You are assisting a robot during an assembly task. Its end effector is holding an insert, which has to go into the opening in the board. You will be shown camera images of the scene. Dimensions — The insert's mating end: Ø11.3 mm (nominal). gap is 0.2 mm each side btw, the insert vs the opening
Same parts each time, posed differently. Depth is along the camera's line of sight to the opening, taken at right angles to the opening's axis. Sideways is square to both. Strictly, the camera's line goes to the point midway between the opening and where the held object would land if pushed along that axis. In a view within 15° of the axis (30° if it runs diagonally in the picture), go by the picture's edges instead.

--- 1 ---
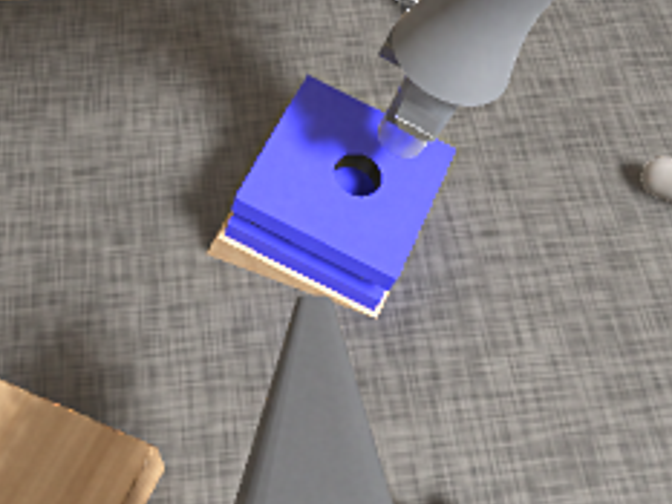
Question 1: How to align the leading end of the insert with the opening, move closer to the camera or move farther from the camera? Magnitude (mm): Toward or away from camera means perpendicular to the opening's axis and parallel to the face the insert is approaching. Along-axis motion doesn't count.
3.9 mm closer
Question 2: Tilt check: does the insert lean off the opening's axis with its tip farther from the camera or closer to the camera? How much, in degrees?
5 deg closer

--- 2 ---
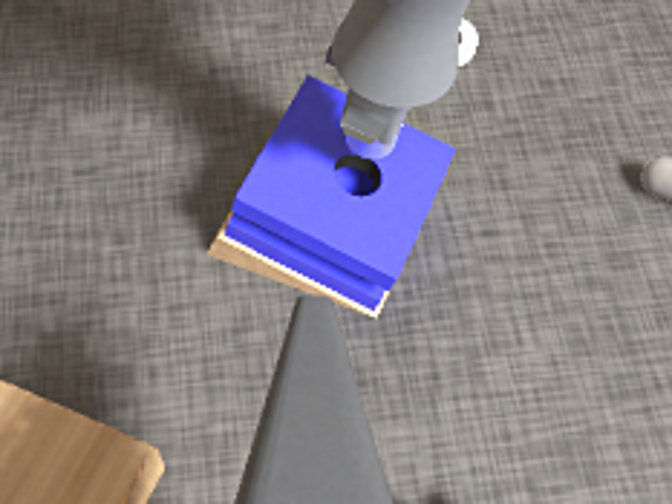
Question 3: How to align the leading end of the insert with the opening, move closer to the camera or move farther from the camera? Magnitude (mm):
1.1 mm closer

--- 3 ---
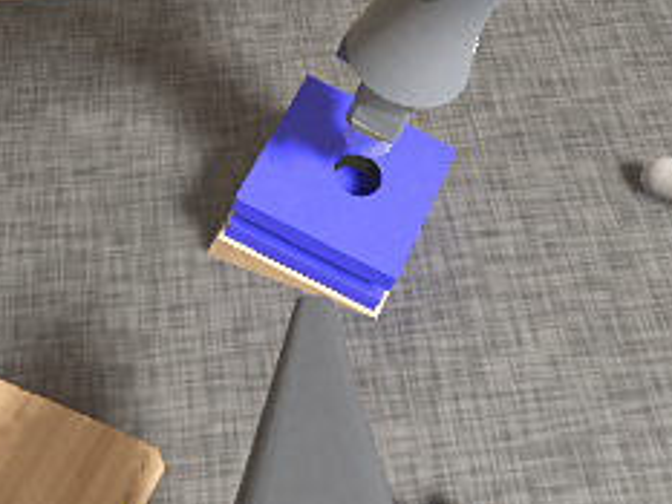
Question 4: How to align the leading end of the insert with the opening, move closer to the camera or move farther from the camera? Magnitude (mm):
0.1 mm closer
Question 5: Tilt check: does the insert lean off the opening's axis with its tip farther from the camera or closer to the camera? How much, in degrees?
1 deg closer

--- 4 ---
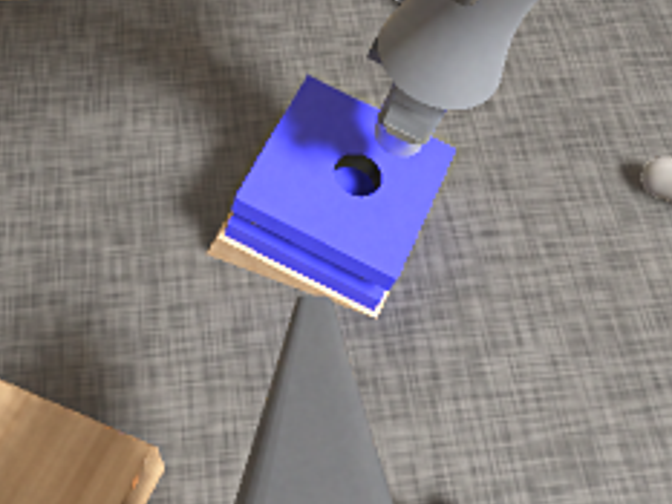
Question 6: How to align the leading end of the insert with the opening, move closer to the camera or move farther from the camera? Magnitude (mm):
2.3 mm closer
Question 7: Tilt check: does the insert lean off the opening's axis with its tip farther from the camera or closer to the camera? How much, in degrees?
0 deg

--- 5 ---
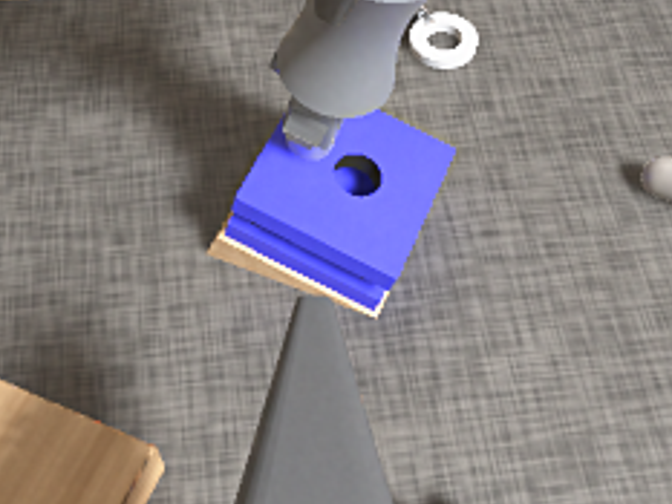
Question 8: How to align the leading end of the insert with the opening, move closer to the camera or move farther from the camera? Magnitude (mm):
2.1 mm closer
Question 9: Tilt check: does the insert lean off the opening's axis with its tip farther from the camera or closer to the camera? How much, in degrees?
1 deg farther

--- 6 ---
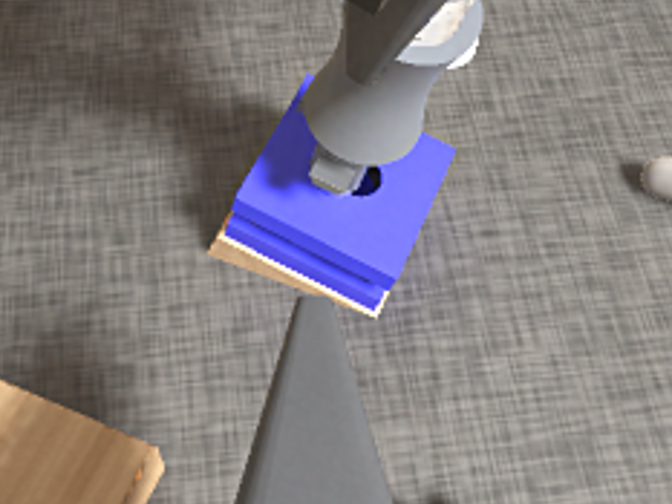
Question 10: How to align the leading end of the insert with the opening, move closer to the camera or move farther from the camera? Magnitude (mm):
3.7 mm farther
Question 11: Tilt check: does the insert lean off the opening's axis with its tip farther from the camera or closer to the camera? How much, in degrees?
3 deg farther
